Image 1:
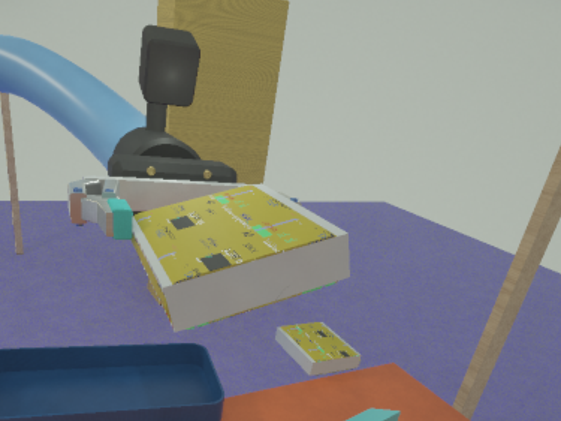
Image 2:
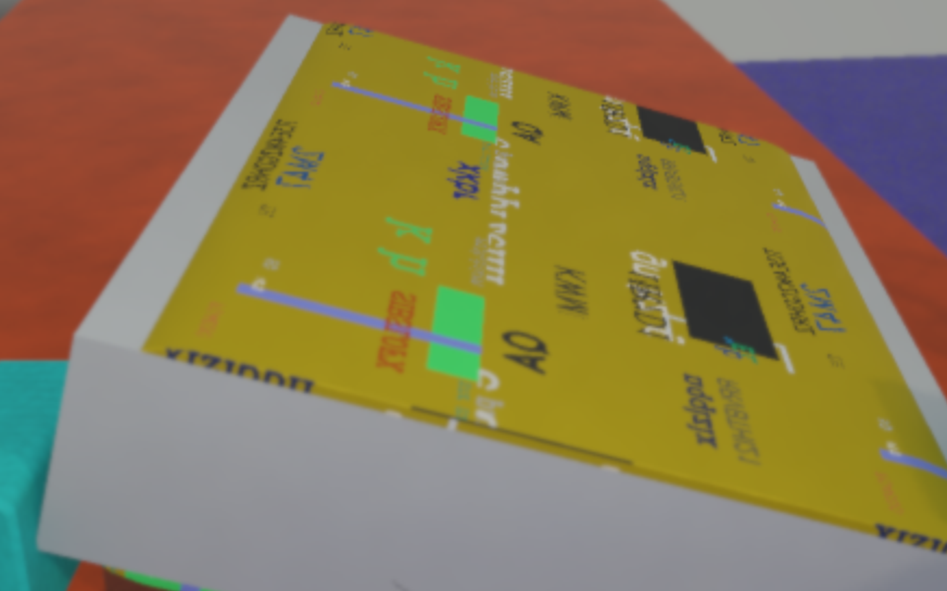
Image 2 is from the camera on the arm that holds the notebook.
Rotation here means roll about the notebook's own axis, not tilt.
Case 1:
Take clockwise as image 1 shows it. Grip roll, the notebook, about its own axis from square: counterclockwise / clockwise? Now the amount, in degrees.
counterclockwise, 16°
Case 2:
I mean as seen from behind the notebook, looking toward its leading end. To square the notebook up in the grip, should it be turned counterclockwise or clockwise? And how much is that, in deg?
counterclockwise, 16°
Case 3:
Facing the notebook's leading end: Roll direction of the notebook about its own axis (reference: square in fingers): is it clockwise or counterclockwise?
counterclockwise
